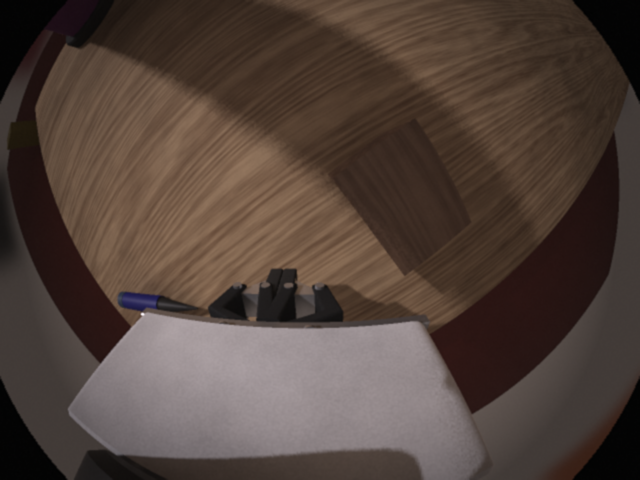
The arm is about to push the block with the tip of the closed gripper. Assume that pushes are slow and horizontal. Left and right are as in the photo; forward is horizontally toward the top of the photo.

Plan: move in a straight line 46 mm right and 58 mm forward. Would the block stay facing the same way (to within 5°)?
No.
